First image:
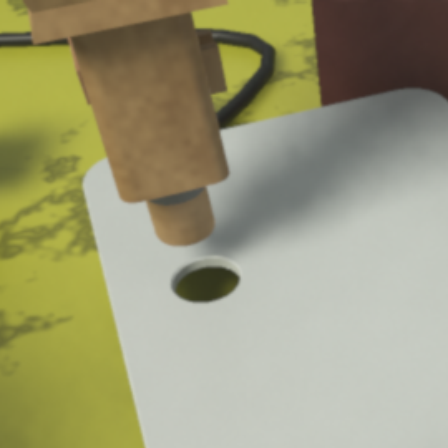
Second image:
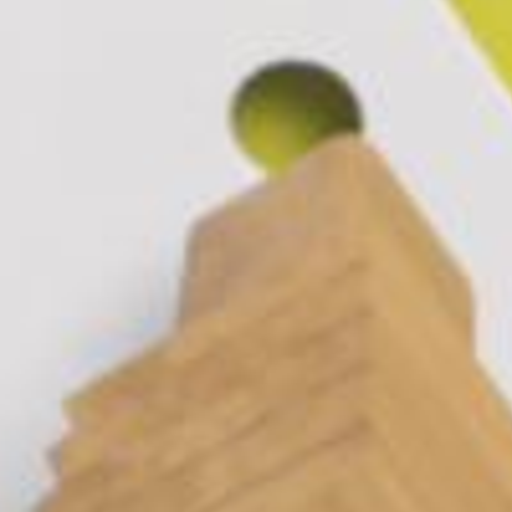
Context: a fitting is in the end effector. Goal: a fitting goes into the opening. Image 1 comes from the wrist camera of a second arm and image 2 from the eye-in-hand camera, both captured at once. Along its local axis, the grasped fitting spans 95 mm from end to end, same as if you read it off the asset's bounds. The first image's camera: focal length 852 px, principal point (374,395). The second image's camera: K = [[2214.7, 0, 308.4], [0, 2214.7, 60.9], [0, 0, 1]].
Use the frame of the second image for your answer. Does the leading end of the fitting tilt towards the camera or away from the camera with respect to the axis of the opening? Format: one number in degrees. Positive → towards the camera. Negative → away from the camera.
1
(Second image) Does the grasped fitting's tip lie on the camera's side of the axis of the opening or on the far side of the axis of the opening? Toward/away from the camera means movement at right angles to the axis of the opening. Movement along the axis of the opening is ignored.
Far side
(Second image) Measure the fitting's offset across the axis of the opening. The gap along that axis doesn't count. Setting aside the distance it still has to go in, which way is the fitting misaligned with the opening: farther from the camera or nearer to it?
Farther
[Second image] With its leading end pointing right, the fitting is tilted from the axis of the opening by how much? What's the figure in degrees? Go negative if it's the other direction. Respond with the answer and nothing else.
-2
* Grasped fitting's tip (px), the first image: (186,229)
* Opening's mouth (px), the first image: (206,278)
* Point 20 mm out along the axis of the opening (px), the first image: (186,195)
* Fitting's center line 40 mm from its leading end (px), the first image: (131,28)
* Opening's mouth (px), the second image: (294,125)
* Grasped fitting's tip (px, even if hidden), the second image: (334,200)
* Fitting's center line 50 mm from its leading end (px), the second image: (320,476)
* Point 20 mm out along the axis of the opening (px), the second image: (279,205)
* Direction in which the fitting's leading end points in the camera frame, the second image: [0.03, -0.36, 0.93]
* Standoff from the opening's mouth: 8.4 mm
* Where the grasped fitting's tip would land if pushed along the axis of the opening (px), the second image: (338,167)
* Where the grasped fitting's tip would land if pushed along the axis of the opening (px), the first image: (194,261)
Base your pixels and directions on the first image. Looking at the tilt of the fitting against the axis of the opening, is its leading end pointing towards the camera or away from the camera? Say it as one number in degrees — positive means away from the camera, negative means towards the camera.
-2
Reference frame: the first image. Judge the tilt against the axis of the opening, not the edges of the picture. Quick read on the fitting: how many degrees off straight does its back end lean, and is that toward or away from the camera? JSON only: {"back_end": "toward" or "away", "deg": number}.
{"back_end": "away", "deg": 2}
